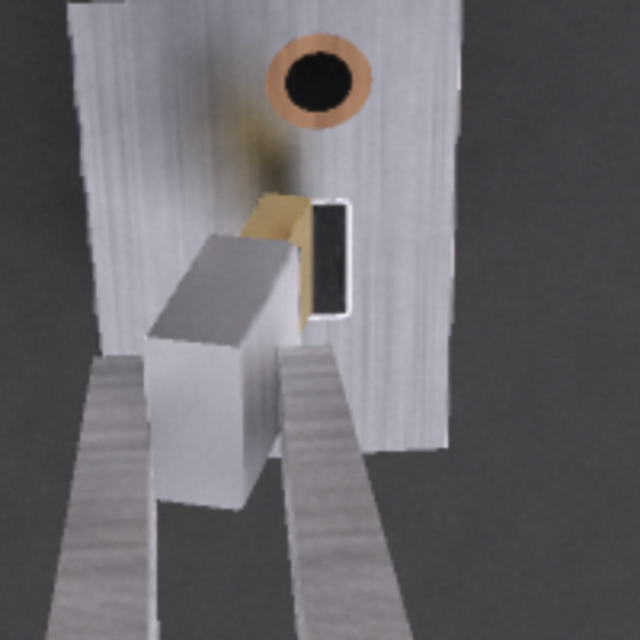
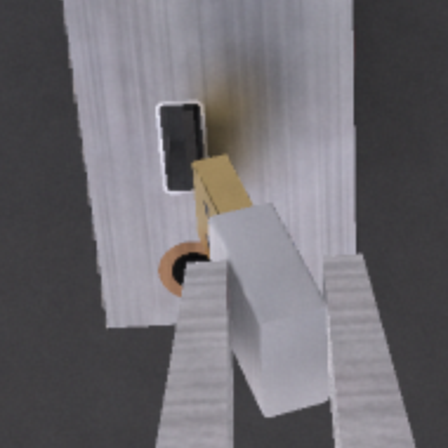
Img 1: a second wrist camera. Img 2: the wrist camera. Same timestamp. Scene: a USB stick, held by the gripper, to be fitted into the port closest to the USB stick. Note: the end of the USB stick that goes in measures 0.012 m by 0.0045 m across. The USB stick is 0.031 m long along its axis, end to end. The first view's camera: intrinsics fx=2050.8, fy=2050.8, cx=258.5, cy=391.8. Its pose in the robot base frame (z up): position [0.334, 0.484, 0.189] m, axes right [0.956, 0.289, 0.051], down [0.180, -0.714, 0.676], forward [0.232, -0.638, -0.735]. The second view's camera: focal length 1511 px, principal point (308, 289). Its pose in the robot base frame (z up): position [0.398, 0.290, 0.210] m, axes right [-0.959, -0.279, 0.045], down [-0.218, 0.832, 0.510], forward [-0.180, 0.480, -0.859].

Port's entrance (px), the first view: (320, 260)
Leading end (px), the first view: (288, 253)
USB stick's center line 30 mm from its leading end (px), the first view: (198, 417)
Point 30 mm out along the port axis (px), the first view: (347, 457)
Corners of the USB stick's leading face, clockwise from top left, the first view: (263, 191), (312, 196), (312, 313), (265, 308)
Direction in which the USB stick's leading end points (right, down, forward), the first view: [0.25, -0.49, 0.83]
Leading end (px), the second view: (211, 194)
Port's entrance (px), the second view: (183, 148)
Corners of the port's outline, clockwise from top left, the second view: (158, 105), (200, 103), (207, 189), (167, 191)
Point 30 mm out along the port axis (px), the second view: (178, 290)
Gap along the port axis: 4.8 mm
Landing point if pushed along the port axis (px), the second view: (211, 174)
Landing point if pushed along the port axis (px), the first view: (285, 225)

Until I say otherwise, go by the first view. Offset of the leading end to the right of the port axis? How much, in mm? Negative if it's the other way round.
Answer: -2.9

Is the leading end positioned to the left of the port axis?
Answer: Yes

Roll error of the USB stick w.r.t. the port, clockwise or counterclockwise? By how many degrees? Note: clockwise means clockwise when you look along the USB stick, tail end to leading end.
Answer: 0°

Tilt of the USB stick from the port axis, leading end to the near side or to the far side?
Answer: Far side

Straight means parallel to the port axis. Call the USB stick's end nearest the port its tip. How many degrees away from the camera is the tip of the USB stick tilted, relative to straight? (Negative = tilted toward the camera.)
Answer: 8°

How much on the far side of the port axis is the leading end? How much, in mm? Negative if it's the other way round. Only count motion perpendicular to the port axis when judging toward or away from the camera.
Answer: -4.3

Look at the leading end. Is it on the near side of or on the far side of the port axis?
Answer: Near side

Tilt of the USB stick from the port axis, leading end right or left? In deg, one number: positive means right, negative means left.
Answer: 16

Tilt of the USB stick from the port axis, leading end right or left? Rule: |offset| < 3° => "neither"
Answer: Right
